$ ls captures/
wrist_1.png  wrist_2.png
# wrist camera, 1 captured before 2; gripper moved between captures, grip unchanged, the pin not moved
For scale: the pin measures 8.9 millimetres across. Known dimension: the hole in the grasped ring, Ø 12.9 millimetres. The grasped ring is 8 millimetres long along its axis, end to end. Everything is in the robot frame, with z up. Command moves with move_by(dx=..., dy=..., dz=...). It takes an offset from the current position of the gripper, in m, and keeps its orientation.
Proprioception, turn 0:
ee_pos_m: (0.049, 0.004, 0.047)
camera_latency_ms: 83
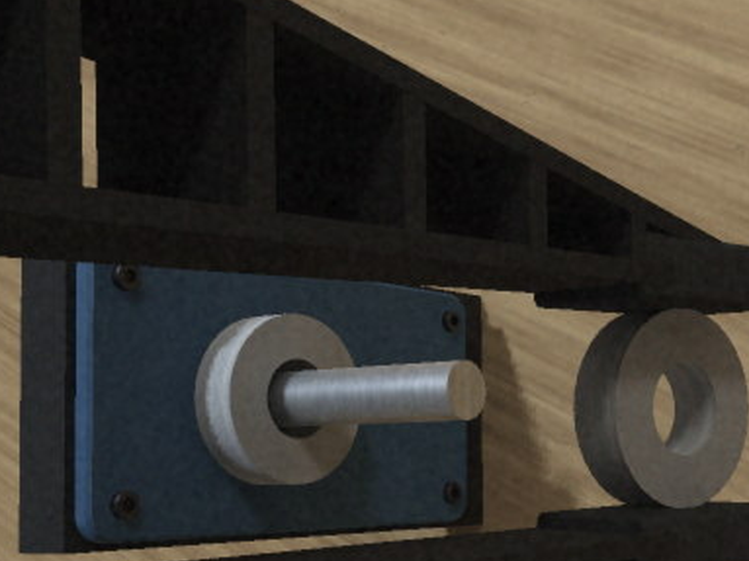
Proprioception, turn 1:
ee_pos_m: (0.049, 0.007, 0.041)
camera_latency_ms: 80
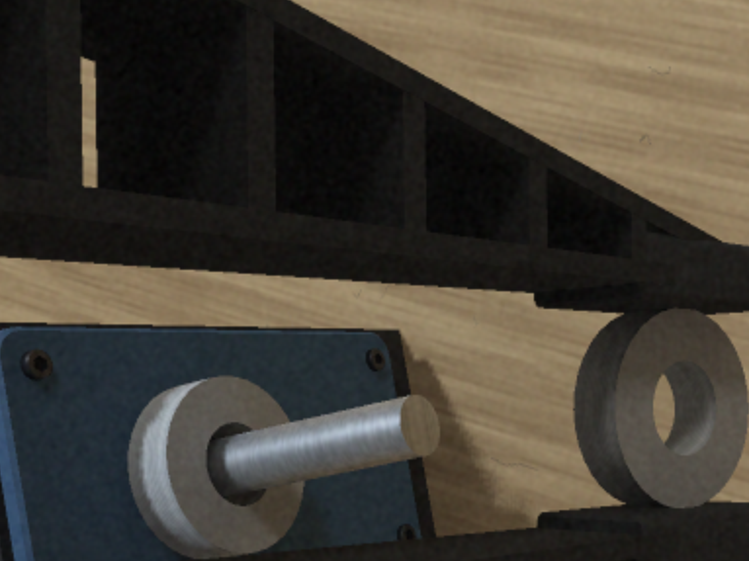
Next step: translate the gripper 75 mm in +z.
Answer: move_by(dx=0.000, dy=0.000, dz=0.075)
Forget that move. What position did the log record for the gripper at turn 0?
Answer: (0.049, 0.004, 0.047)
